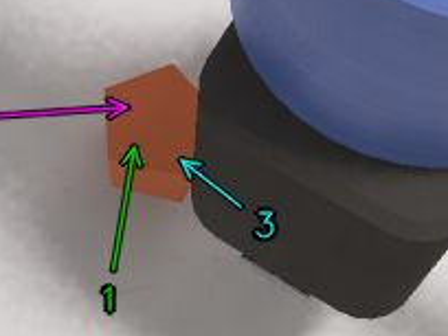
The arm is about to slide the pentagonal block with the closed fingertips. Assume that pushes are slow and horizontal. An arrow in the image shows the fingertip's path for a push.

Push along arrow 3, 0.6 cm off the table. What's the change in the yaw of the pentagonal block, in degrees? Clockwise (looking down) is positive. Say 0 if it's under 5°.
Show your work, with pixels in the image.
The push goes from (240, 206) to (182, 160).
In the image, it goes mostly left.
The center of mass is at (157, 134). Projected to the push's height, it's at (157, 141).
The push's line passes through the center of mass.
Pushing left, through the center of mass, slides it with almost no turn.
Answer: 0
